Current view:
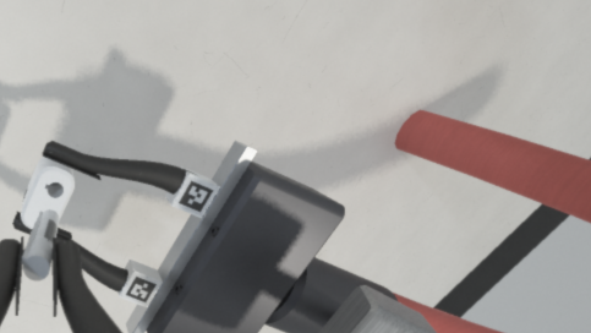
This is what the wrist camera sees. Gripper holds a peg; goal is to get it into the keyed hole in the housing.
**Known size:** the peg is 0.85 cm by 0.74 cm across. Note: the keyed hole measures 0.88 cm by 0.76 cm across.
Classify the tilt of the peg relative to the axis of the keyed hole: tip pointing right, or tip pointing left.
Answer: right

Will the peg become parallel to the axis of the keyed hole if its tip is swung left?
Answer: yes

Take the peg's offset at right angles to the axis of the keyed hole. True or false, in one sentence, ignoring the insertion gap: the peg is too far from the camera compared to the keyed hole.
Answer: True, it is too far from the camera.

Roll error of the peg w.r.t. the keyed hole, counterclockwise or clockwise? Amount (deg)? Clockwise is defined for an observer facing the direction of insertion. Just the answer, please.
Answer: clockwise, 6°

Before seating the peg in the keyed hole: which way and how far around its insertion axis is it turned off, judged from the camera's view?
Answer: clockwise 6°

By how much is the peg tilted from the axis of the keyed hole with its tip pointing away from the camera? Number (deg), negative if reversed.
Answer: 8

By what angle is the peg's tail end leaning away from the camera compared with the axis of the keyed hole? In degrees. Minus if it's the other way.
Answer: -8
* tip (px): (49, 218)
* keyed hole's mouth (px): (55, 190)
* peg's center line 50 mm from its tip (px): (39, 256)
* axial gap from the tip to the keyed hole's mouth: 30 mm
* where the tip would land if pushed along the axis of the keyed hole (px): (49, 195)
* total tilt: 9°
